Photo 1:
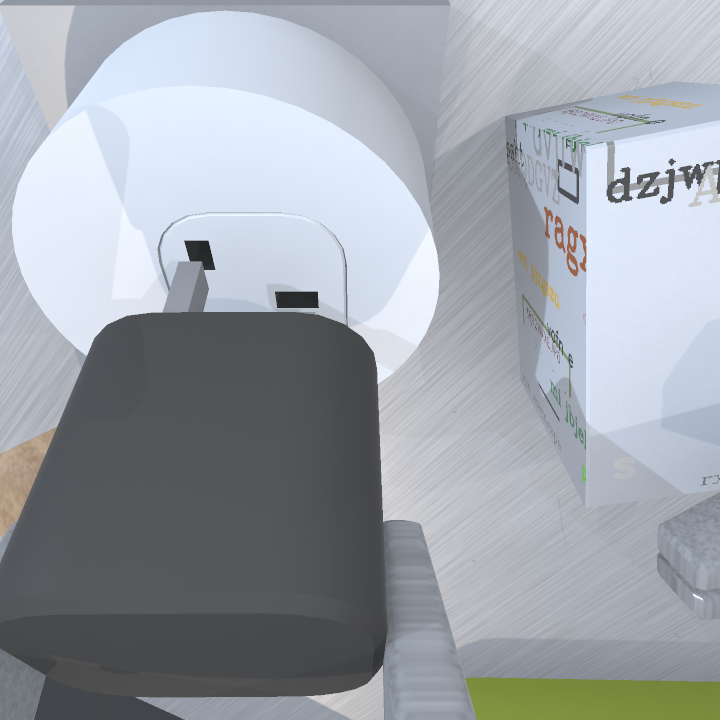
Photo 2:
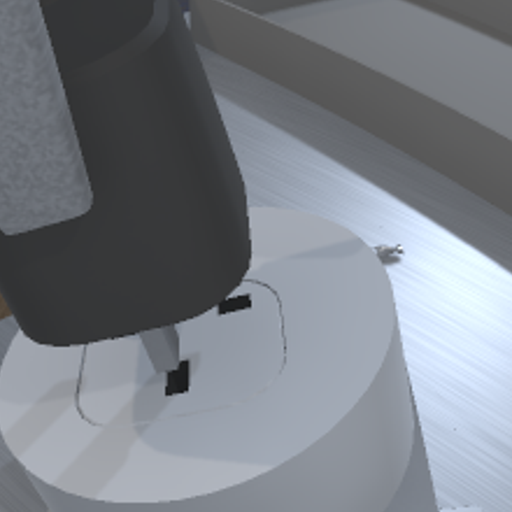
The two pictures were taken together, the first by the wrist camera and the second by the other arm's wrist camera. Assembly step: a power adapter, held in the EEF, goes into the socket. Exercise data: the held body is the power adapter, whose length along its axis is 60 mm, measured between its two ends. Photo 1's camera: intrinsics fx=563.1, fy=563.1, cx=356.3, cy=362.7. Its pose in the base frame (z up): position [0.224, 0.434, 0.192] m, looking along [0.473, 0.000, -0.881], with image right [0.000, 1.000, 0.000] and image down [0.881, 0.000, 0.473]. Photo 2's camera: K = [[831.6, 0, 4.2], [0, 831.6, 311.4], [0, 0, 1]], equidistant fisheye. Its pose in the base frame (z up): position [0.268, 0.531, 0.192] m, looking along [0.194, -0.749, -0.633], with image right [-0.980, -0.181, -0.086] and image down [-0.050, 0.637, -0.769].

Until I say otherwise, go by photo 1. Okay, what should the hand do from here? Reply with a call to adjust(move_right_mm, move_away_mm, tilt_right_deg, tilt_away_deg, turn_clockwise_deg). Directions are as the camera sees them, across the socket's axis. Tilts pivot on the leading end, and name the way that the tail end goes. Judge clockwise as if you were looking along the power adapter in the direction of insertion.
adjust(0.0, 0.0, 0, 0, 0)

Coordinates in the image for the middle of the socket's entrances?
(259, 300)

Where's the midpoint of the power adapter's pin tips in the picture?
(256, 318)

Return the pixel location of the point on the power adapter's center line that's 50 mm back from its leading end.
(214, 577)

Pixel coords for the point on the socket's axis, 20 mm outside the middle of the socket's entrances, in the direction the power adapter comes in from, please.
(246, 377)

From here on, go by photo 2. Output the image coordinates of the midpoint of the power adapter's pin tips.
(170, 329)

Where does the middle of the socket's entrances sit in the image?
(178, 349)

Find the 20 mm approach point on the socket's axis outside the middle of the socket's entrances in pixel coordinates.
(143, 267)

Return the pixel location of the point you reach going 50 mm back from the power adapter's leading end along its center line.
(64, 91)

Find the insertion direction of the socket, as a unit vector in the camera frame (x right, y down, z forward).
[0.42, 0.74, 0.53]

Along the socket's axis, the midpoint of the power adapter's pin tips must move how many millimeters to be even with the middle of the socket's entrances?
5 mm

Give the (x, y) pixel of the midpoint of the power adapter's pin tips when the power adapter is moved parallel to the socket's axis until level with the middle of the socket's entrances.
(178, 349)

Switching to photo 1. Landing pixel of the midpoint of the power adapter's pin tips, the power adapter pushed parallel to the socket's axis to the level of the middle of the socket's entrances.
(259, 300)
